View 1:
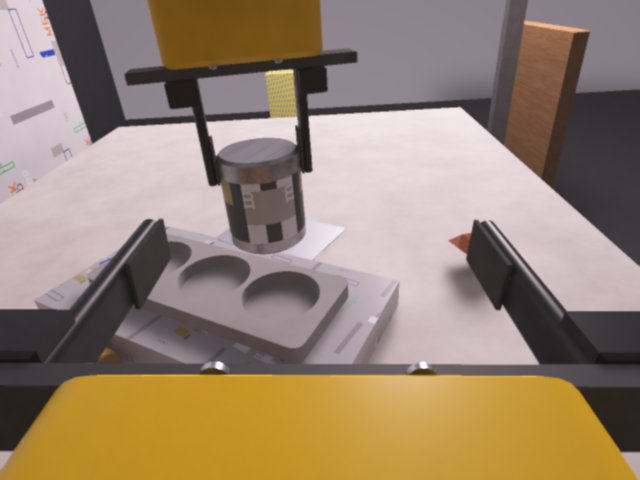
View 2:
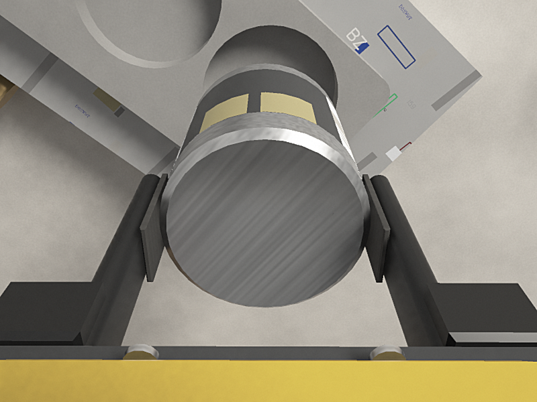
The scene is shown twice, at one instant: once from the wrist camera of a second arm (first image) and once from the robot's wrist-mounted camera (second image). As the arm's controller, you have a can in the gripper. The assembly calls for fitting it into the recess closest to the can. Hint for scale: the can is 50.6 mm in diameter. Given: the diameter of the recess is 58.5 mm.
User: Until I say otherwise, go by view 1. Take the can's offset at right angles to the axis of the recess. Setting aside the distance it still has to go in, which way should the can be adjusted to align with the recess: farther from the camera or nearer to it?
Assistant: Nearer
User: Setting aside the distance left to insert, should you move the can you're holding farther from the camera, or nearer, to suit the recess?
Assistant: Nearer
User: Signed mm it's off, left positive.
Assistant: 2 mm
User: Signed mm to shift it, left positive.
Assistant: -2 mm
